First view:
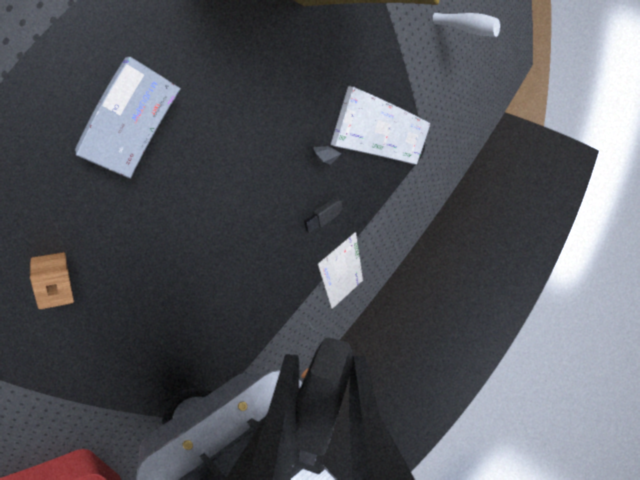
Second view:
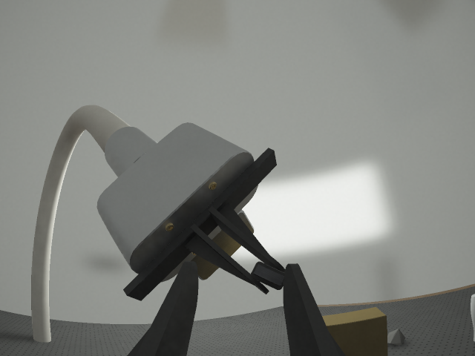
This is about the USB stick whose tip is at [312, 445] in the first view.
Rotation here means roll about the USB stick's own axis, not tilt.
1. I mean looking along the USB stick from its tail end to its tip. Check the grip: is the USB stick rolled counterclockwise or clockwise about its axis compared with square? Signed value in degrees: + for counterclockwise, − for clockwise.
-15
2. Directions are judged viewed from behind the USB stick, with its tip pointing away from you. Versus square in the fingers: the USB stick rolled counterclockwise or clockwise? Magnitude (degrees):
15° clockwise
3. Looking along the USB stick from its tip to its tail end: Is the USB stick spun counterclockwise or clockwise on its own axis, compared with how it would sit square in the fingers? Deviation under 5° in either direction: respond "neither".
counterclockwise
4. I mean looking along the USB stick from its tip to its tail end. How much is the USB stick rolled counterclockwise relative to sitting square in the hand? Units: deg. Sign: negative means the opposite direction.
+15
